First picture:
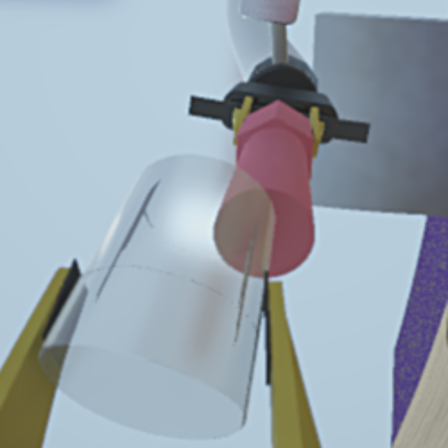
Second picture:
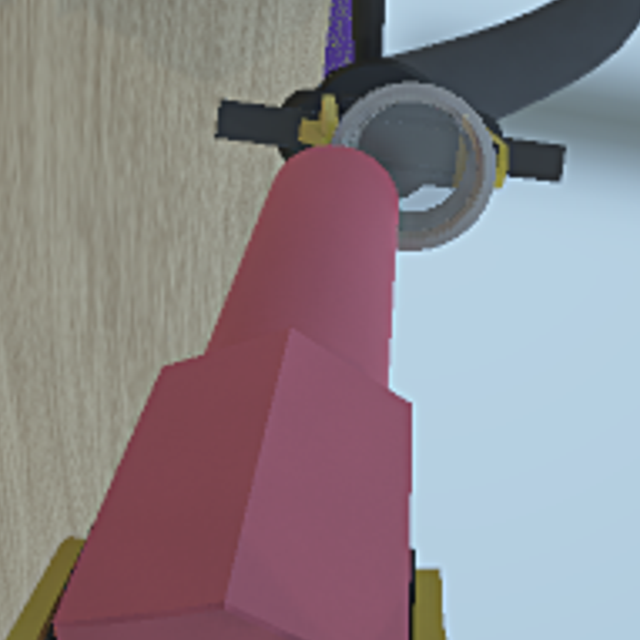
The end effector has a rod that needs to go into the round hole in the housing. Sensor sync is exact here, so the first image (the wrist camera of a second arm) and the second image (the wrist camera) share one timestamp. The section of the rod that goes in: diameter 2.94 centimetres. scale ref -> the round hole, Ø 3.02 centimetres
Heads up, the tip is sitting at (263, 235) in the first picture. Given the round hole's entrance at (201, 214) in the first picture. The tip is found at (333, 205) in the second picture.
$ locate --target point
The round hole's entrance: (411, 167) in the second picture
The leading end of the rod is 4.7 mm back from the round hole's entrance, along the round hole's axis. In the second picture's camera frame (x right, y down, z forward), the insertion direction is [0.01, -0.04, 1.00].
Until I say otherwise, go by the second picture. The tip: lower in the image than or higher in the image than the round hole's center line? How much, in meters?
lower, 0.0083 m
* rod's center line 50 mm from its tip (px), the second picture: (305, 330)
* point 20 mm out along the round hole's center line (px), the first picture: (215, 171)
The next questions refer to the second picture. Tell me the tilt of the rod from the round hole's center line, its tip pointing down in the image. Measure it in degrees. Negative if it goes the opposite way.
-18.1
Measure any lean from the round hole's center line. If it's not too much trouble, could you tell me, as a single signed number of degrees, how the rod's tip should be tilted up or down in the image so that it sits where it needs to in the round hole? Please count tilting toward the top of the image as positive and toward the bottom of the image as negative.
-18.1°
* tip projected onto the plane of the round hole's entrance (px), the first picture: (261, 247)
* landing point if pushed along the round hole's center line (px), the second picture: (335, 203)
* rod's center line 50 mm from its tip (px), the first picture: (271, 179)
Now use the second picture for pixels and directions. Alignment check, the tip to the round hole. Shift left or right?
right
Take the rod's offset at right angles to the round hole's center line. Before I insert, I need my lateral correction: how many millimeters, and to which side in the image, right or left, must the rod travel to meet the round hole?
17.5 mm, right
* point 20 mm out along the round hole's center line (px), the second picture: (411, 175)
